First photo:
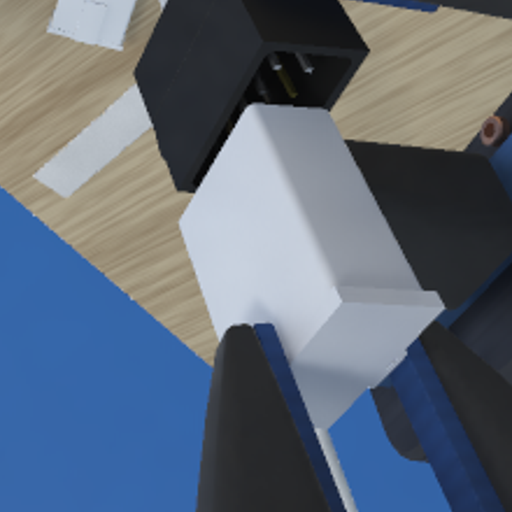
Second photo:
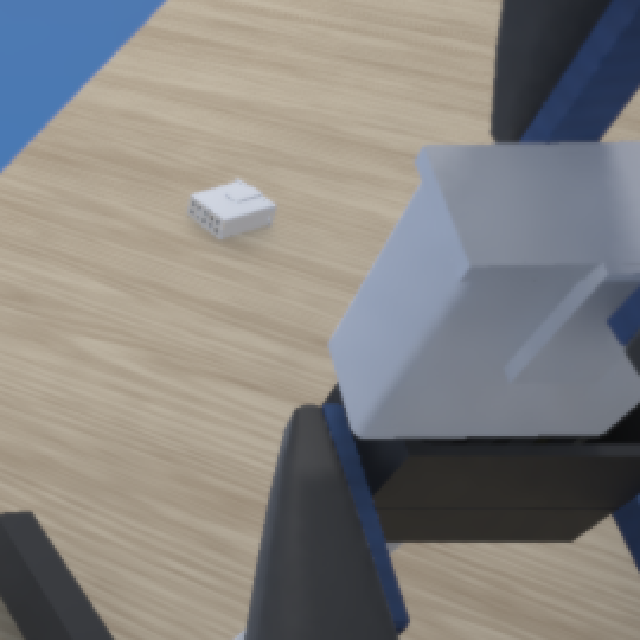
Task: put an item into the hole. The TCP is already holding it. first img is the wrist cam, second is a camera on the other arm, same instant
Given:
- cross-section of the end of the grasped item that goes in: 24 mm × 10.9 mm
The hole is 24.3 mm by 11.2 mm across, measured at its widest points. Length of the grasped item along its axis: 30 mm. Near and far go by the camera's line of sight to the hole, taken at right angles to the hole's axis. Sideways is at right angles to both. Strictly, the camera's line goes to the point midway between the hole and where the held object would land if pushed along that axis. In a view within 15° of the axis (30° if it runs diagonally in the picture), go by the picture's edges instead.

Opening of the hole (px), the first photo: (267, 125)
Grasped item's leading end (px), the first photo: (248, 169)
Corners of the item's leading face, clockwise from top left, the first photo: (248, 101), (331, 107), (249, 228), (175, 224)
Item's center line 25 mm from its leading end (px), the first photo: (318, 334)
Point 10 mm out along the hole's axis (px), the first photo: (296, 184)
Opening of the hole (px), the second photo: (526, 390)
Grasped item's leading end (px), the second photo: (462, 385)
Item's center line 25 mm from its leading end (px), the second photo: (586, 236)
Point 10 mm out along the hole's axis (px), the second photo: (576, 339)
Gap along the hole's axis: 1.2 mm
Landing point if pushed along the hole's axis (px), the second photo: (457, 391)
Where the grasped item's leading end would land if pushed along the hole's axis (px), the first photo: (245, 162)
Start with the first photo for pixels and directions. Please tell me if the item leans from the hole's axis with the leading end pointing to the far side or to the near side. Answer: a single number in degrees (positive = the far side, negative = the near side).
-1
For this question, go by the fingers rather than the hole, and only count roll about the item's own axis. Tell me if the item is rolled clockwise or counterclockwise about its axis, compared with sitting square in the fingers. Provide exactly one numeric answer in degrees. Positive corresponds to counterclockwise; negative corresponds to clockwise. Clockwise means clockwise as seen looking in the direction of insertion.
-8
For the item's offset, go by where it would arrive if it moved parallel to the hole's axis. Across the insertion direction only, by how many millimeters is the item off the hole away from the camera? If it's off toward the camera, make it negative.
+5.3 mm
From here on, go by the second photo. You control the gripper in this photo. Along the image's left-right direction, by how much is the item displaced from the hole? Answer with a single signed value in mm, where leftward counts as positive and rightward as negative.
+4.4 mm
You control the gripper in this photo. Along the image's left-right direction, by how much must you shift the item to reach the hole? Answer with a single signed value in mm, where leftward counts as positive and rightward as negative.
-4.4 mm
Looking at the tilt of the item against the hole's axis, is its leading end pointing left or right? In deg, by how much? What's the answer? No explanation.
Right, 1 degree
